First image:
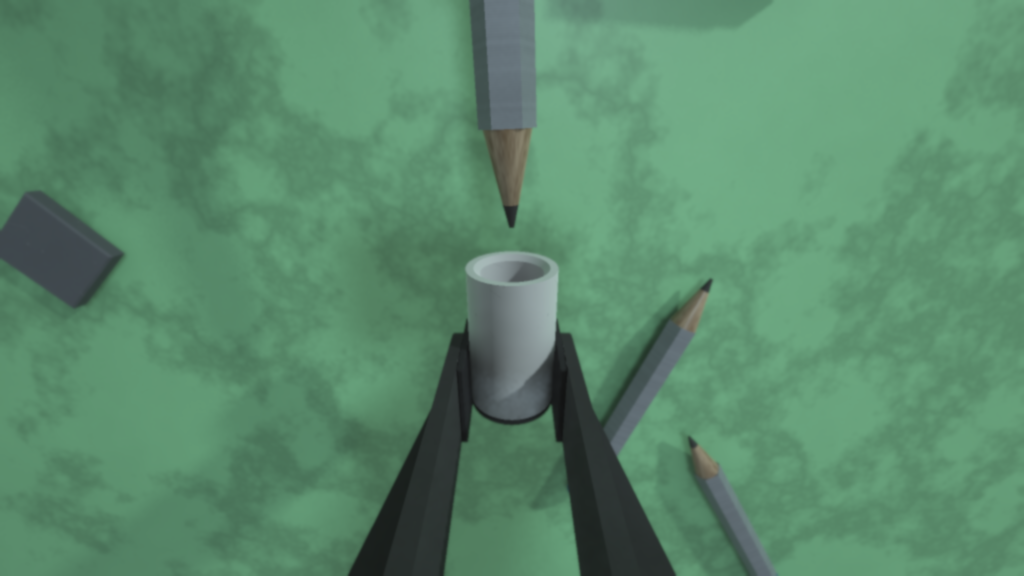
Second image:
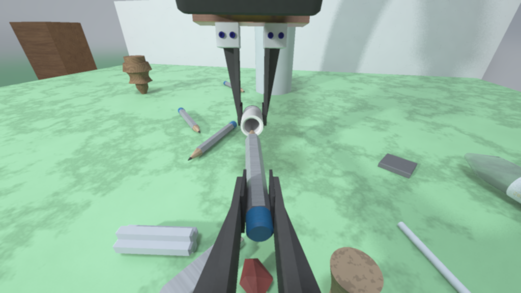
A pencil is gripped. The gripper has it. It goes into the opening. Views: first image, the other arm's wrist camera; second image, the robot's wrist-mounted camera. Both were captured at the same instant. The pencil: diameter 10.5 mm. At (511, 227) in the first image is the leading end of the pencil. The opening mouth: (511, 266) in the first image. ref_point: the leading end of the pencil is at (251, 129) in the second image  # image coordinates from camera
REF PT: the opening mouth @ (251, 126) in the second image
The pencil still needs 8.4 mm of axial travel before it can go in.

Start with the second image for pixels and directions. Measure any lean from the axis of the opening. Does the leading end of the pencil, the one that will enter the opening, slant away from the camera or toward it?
toward
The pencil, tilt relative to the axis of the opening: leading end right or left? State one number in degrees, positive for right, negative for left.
-2.5
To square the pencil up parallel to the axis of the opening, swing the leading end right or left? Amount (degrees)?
2.5° right
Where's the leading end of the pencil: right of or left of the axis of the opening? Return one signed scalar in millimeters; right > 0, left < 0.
0.0
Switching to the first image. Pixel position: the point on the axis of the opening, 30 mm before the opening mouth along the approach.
(511, 106)
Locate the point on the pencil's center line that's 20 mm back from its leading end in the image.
(506, 116)
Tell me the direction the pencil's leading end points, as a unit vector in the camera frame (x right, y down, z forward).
[0.04, 0.93, 0.38]
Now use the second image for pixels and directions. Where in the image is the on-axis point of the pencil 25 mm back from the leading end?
(253, 143)
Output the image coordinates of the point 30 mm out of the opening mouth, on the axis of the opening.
(251, 140)
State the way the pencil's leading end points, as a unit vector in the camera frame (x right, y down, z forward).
[-0.07, -0.46, 0.88]
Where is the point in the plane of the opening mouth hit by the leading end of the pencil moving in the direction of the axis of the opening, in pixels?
(252, 126)
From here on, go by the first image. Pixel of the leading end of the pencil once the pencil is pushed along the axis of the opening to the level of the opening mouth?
(511, 267)
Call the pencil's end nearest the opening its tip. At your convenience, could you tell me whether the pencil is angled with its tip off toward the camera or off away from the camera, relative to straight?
Toward
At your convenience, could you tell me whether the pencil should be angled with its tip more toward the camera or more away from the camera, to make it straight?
Away
